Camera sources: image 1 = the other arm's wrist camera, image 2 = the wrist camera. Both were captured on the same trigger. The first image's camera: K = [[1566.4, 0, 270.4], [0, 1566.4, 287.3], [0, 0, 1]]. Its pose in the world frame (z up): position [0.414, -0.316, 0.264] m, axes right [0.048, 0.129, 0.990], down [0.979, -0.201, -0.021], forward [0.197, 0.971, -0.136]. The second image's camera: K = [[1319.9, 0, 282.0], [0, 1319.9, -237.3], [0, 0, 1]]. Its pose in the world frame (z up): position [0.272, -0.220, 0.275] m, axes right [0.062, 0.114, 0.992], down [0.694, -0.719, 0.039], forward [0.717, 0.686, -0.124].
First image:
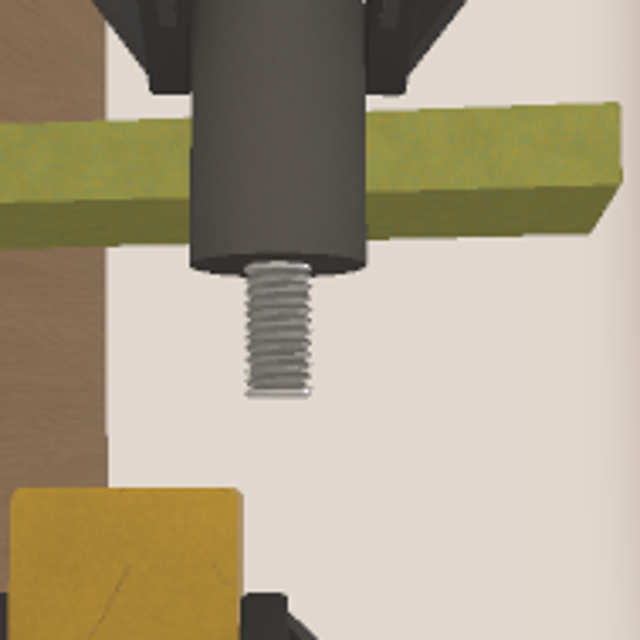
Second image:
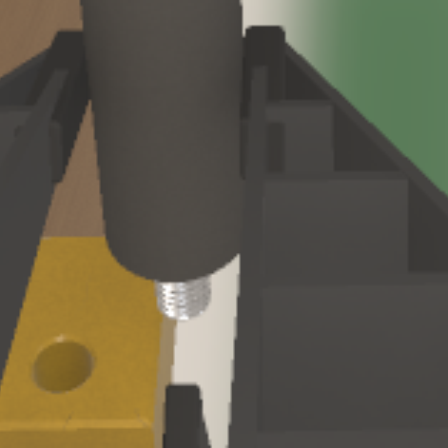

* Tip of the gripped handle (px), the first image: (278, 396)
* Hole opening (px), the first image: (114, 487)
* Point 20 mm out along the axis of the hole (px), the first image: (116, 308)
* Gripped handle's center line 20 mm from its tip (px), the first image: (278, 222)
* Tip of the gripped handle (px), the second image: (183, 299)
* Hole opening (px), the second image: (62, 363)
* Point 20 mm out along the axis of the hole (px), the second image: (48, 265)
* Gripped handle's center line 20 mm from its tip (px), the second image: (176, 197)
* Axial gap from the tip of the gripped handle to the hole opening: 10 mm
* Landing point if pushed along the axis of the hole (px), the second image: (187, 348)
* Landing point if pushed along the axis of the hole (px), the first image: (278, 487)

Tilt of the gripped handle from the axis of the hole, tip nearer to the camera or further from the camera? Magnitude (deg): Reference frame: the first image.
0°

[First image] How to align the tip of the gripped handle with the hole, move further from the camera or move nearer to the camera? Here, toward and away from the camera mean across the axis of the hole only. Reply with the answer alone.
Nearer

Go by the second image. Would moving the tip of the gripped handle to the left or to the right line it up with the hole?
Left

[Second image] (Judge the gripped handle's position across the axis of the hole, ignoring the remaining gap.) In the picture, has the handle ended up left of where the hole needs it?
No

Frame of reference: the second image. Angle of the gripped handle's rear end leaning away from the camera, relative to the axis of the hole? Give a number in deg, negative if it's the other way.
0
